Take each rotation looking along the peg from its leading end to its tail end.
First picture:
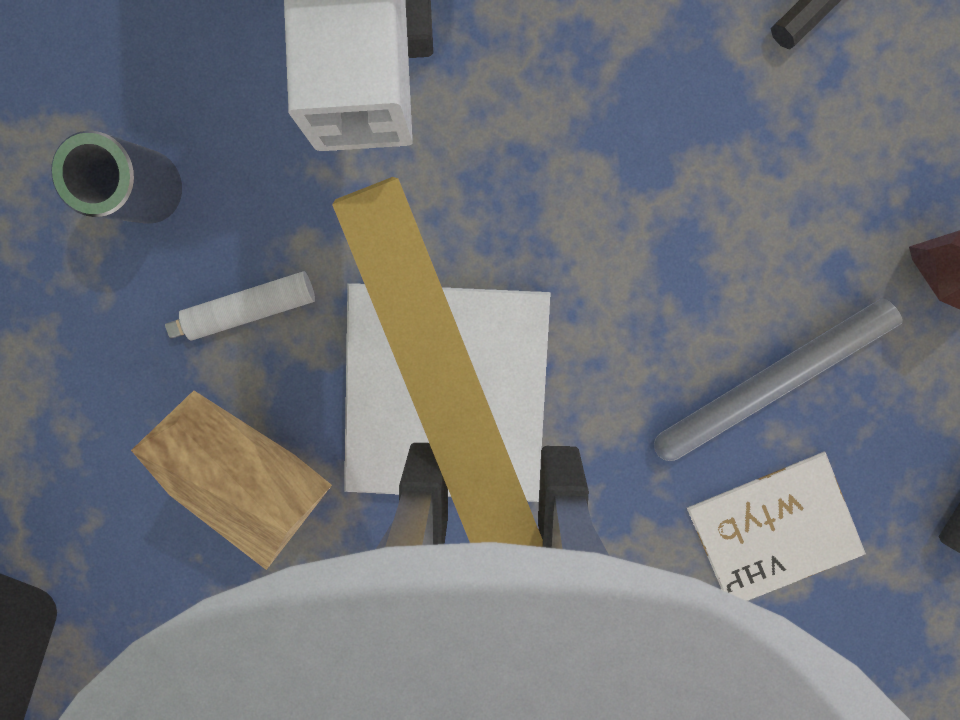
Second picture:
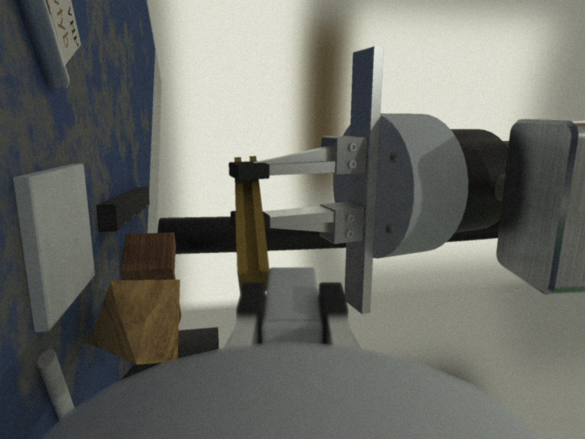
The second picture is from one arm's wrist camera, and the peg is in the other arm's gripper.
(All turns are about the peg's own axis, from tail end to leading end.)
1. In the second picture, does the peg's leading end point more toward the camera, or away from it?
toward
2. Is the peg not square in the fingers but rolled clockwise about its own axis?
no
